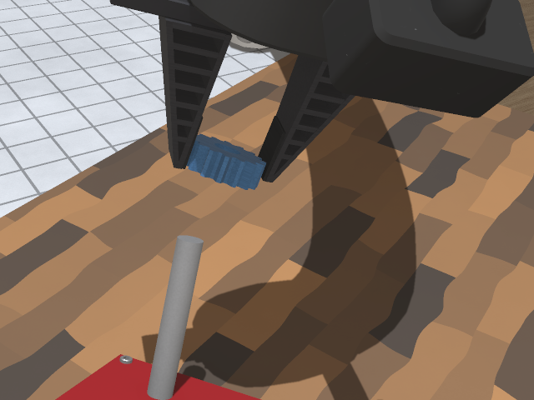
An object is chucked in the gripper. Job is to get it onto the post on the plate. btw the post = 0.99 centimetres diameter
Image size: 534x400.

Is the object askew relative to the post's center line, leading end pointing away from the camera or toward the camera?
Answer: Away
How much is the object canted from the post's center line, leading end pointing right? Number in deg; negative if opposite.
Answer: -9
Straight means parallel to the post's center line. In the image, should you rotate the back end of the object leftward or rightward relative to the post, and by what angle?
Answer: Leftward, 9°
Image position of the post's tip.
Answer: (190, 239)
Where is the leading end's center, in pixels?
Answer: (218, 173)
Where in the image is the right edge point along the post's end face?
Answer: (203, 241)
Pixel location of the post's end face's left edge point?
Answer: (177, 236)
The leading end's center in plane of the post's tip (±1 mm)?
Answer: No
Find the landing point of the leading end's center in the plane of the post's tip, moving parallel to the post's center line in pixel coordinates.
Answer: (204, 241)
